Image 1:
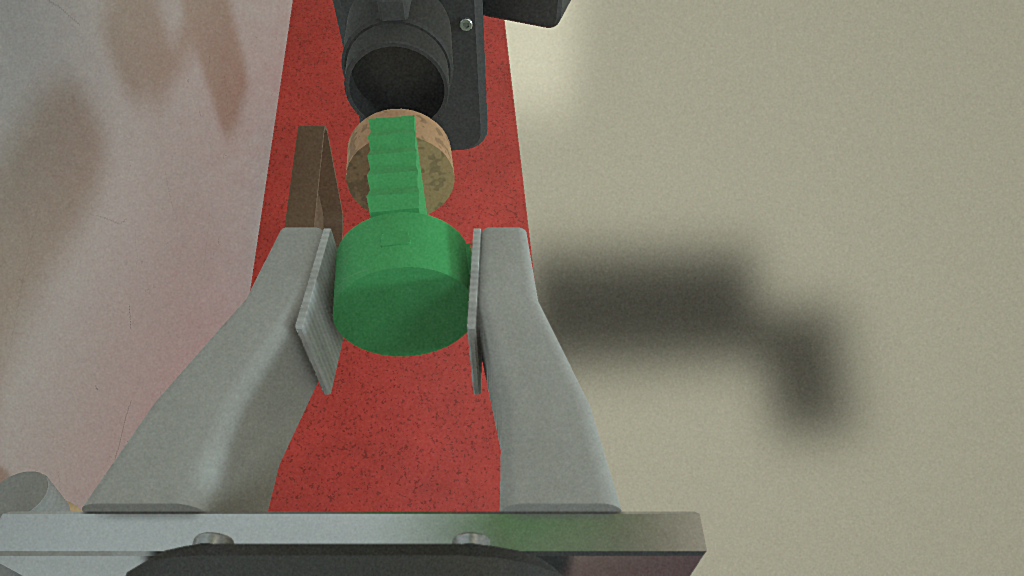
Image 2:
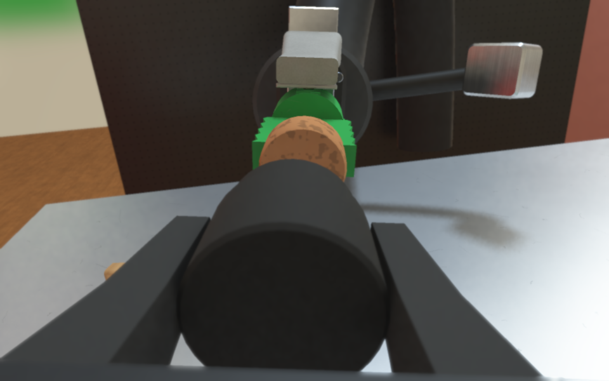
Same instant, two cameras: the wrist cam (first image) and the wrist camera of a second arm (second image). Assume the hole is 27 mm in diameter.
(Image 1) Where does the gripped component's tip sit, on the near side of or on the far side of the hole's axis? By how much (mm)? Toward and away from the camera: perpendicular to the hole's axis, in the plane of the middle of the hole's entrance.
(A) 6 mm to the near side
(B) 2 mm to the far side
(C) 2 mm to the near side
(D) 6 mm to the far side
C
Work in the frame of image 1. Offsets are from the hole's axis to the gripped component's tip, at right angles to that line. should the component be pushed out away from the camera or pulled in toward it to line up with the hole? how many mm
pushed out away from the camera, 2 mm
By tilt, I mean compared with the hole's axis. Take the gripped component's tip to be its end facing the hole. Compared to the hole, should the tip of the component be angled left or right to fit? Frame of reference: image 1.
Right.
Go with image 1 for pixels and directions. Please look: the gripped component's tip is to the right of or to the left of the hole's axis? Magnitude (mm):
1 mm right
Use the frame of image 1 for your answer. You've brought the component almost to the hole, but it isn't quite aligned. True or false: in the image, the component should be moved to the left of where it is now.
True
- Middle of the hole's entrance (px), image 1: (397, 90)
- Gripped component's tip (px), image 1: (400, 150)
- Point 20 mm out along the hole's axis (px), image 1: (395, 132)
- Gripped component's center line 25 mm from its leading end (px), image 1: (402, 216)
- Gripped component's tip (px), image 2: (302, 170)
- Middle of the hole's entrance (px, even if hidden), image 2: (292, 221)
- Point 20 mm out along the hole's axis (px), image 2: (295, 188)
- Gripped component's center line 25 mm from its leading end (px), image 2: (305, 143)
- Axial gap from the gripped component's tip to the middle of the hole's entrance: 30 mm
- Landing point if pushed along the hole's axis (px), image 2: (300, 214)
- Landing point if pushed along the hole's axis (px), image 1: (402, 84)
